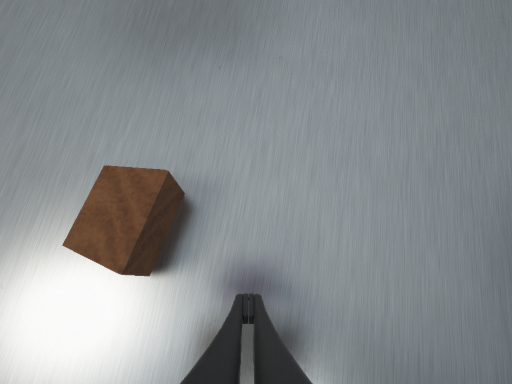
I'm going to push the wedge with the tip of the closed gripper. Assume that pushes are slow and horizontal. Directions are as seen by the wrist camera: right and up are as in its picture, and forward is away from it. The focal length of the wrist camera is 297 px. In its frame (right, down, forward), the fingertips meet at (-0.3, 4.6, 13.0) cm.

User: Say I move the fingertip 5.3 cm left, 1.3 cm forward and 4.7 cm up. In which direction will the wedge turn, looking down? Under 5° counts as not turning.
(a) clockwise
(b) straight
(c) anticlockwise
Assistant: c

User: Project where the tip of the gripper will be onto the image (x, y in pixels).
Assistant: (139, 189)
